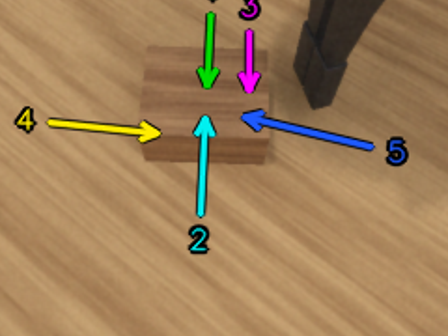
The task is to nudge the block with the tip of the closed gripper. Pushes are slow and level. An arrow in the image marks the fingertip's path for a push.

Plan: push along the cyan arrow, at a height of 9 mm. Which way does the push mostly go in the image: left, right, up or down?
up

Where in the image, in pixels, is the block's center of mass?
[205, 105]

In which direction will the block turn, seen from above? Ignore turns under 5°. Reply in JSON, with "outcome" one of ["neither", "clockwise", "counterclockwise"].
{"outcome": "neither"}
